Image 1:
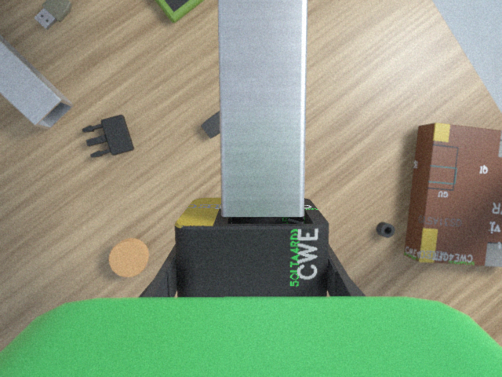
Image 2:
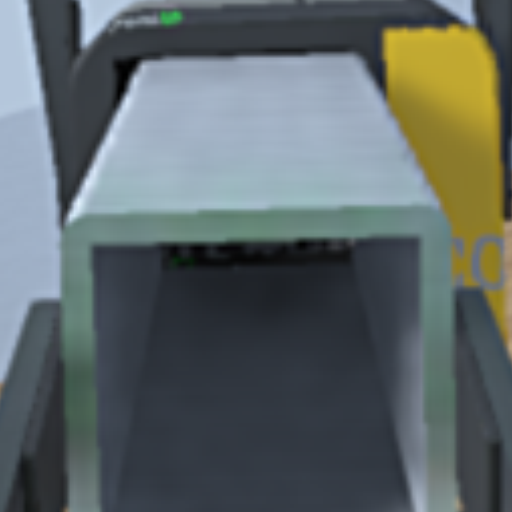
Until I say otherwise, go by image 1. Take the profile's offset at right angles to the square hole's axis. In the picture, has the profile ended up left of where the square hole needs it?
Yes
